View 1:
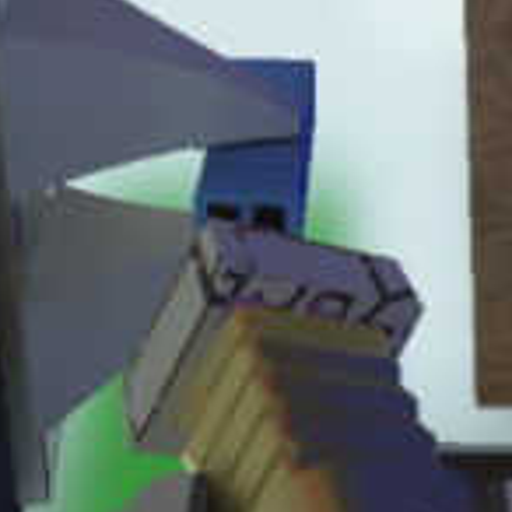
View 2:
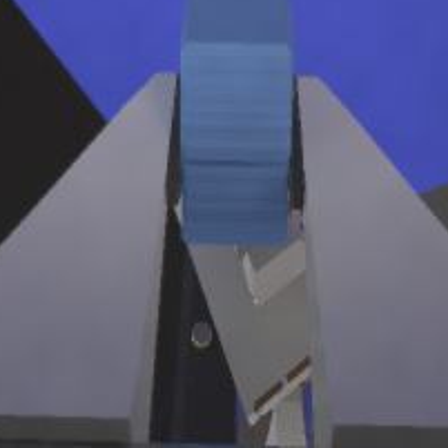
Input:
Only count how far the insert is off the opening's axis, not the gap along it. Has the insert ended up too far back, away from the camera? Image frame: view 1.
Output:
No

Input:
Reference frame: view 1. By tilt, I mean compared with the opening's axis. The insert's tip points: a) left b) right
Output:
a

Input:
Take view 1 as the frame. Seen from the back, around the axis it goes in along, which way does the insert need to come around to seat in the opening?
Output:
Counterclockwise

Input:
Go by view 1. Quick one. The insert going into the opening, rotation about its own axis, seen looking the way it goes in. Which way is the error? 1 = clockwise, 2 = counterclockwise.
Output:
1

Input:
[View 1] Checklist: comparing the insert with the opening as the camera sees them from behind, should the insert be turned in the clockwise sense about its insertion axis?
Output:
No

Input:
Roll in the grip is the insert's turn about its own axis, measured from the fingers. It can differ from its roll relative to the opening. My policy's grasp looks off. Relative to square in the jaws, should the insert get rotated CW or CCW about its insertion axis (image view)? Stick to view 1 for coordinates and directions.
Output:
CCW

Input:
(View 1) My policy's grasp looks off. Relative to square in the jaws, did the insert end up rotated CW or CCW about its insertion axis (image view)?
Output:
CW

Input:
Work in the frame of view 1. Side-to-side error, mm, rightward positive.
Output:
-0.8 mm

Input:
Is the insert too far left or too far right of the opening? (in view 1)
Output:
left

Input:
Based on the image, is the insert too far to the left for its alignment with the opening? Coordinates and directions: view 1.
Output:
Yes

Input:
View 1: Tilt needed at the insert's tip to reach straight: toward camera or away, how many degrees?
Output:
Toward, 9°

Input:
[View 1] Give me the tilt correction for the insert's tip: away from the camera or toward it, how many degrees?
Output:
Toward the camera, 9°

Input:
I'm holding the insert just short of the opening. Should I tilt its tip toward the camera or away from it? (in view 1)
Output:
Toward the camera.
